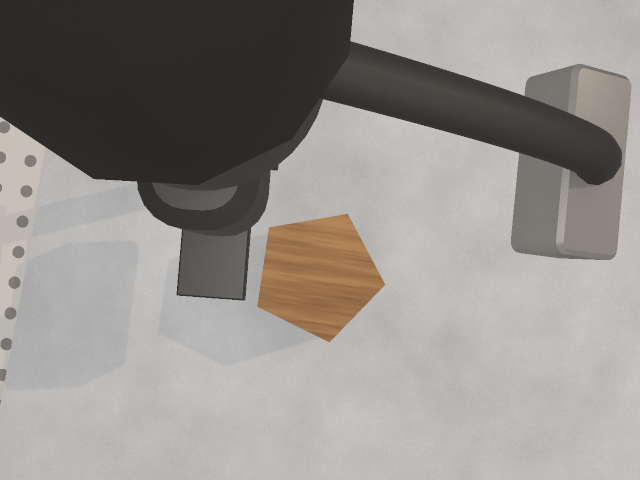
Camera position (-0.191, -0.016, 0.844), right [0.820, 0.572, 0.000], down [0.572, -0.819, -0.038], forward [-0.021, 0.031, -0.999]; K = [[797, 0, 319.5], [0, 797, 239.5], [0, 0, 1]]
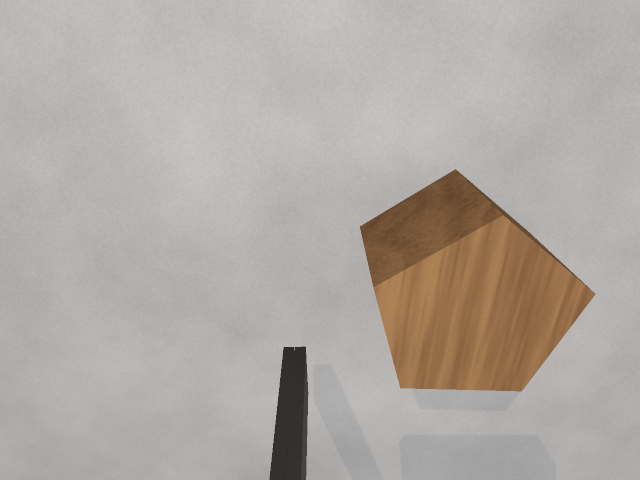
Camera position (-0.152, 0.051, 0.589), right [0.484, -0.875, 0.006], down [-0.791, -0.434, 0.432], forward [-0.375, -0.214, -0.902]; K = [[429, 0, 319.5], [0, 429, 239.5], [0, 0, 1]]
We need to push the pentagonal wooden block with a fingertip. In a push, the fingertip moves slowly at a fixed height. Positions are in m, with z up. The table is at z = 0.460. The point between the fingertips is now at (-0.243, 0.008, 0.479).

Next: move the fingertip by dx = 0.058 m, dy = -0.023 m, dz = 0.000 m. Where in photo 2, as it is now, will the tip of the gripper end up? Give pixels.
(457, 263)

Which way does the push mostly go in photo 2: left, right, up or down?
right

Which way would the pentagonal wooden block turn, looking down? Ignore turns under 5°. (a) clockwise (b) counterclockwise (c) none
a
